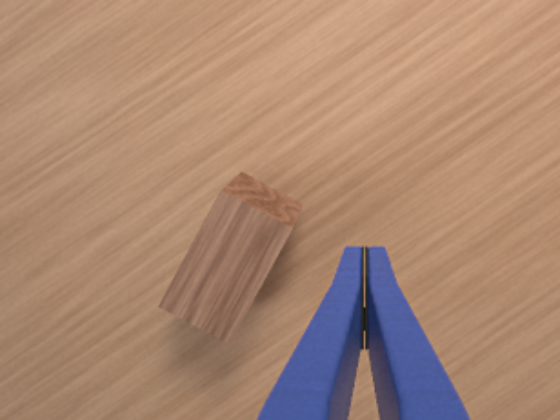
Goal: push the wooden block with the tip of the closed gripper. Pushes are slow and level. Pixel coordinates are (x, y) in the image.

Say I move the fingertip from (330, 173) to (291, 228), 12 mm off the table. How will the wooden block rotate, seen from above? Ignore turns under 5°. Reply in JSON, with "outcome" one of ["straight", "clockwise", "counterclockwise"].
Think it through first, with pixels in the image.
In the image, it goes mostly down.
The center of mass is at (236, 251). Projected to the push's height, it's at (239, 246).
The push's line passes right of the center of mass.
Pushing down, right of the center of mass, turns it clockwise.
Answer: {"outcome": "clockwise"}
